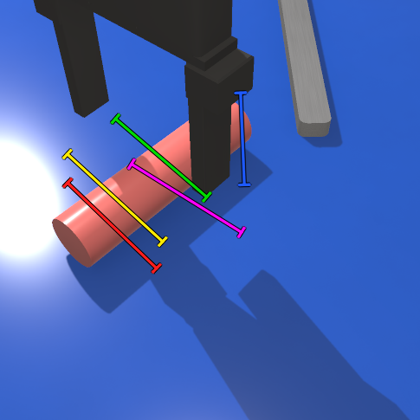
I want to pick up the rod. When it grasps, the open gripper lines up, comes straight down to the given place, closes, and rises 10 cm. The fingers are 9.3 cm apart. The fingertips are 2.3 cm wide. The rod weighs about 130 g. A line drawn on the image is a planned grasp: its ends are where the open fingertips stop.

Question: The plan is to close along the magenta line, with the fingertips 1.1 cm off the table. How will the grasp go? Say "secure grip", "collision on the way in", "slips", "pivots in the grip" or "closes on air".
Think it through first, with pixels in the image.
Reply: Open fingertips: [131, 164] and [241, 232]
Way in: clear.
The fingers overlap it by 2.4 cm from their tips.
Width at the pads: 3.5 cm
Once gripped, the pads press on it head-on.
Weight: about 130 g
Center of mass: [158, 176], 0.1 cm horizontally from the middle of where it's gripped
The pads can hold that.
Answer: secure grip
